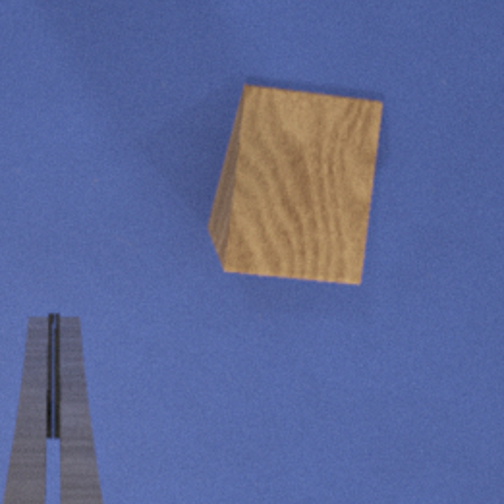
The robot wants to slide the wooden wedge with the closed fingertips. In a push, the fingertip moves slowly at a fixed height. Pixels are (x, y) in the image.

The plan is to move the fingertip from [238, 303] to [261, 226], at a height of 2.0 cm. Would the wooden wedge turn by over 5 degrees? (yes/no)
yes
